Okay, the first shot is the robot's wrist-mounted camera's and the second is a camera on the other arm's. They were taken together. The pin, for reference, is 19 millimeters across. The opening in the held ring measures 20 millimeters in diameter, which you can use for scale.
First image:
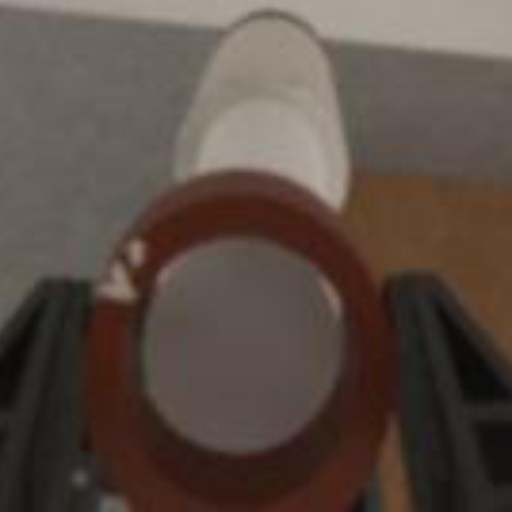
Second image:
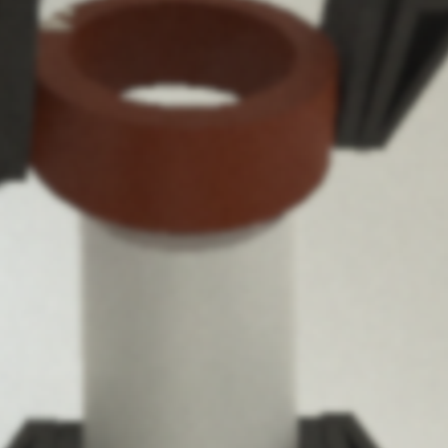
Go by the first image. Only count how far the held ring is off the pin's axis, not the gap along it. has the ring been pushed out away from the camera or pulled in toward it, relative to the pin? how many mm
pulled in toward the camera, 2 mm

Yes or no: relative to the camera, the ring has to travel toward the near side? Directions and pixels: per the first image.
No

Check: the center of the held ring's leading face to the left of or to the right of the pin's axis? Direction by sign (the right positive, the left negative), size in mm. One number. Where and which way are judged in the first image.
-1

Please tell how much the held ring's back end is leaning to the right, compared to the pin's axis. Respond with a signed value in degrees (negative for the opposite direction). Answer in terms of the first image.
2.9

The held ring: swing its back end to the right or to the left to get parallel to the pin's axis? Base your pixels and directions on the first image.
left
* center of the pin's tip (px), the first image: (242, 348)
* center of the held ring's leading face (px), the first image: (239, 326)
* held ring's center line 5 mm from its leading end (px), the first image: (239, 350)
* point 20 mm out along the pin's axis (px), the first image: (230, 464)
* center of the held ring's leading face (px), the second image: (178, 143)
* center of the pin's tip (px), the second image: (188, 181)
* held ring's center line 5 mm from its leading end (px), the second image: (181, 88)
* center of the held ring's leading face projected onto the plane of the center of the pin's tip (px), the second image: (178, 165)
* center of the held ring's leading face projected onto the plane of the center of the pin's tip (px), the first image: (240, 317)
